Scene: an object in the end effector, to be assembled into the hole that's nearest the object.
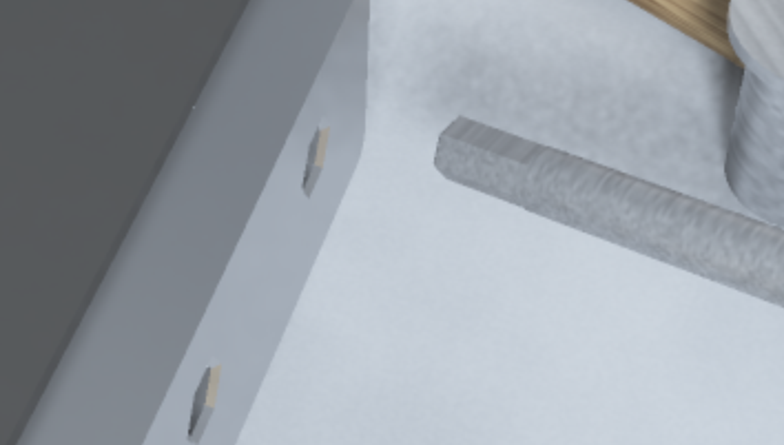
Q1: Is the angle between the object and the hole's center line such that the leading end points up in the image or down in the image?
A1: up

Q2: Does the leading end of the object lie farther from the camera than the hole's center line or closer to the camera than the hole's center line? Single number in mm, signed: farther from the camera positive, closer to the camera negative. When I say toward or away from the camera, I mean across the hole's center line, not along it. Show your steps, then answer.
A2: Leading end at (449, 146), hole at (316, 156)
Gap along the axis ≈ 12.0 mm
Pushed straight in, it lands at (330, 117)
Its miss has a component of 4.9 px farther from the camera
Scale that way ≈ 2.14 px/mm
Offset = 4.9 / 2.14 = 2.3 mm
So: 2.3

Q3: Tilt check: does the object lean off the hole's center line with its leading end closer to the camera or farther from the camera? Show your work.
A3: If it were straight, the object would be seen about 81° from end-on
It's seen about 61° from end-on
Its back end leans 81 - 61 = 20° closer to the camera, so its leading end points farther from the camera
So: farther

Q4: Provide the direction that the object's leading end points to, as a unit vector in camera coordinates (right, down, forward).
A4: [-0.77, -0.29, 0.57]

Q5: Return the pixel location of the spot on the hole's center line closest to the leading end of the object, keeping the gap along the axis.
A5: (436, 186)

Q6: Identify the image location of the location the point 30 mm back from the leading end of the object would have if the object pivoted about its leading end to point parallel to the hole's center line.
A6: (764, 222)
